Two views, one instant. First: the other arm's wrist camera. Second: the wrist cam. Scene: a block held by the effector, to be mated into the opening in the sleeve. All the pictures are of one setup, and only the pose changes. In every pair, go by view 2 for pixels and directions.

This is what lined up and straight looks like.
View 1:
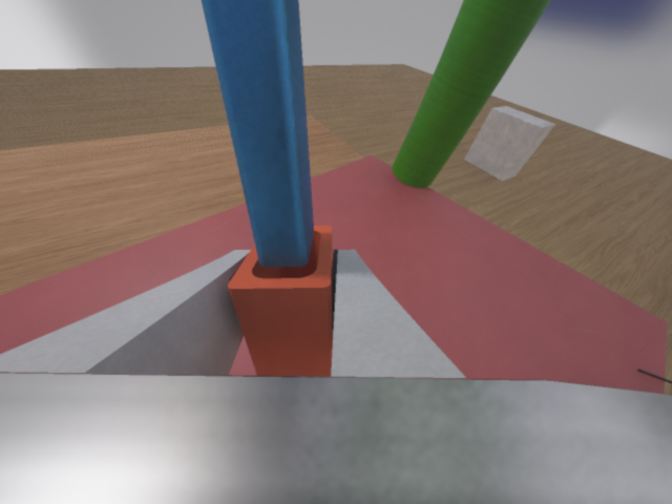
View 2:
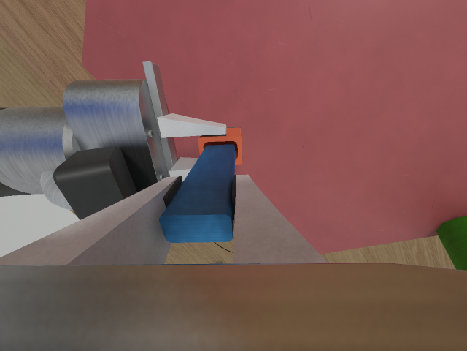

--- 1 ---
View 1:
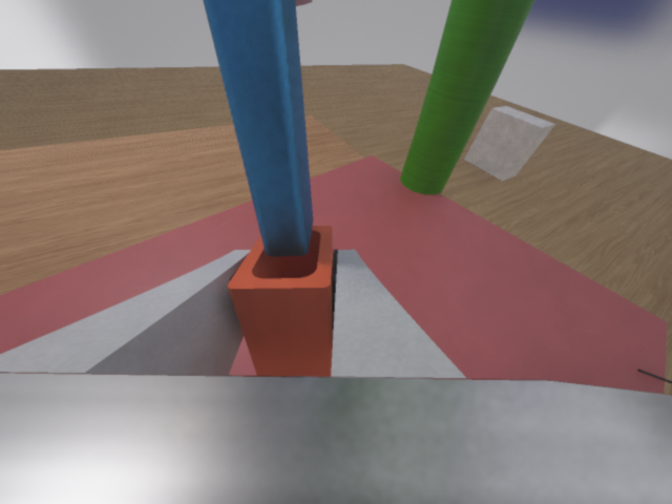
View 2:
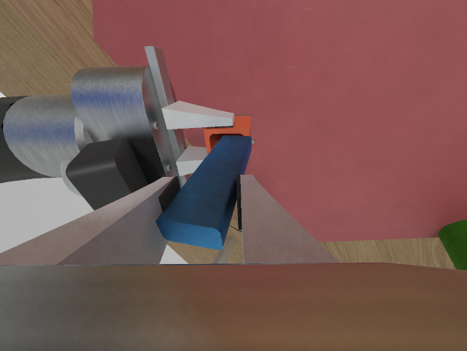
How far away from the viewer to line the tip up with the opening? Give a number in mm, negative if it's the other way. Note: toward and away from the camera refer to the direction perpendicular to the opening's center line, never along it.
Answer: 3.5
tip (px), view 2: x=236, y=143

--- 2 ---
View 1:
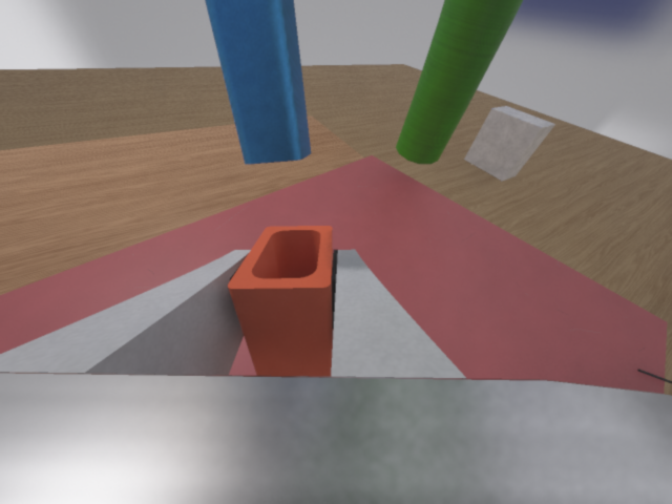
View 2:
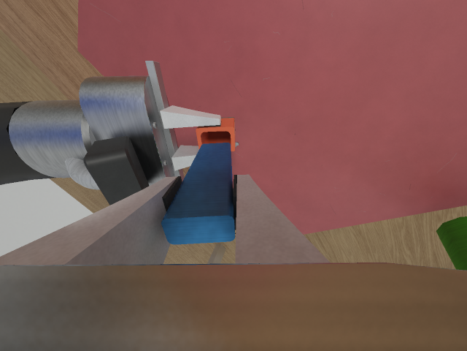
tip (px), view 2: x=216, y=150
